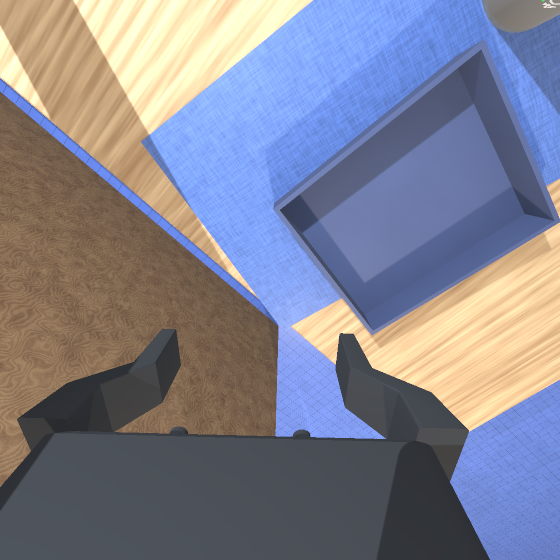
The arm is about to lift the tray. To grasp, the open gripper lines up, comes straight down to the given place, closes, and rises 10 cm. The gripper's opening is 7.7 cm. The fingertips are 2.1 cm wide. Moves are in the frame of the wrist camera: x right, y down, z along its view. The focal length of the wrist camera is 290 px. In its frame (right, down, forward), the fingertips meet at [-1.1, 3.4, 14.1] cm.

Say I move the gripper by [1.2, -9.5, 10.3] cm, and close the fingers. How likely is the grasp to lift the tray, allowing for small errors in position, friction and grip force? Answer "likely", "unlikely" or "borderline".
borderline

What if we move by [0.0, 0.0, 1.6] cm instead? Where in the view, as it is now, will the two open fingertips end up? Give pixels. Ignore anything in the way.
[189, 341] and [331, 344]

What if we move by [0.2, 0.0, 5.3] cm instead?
[209, 329] and [325, 332]
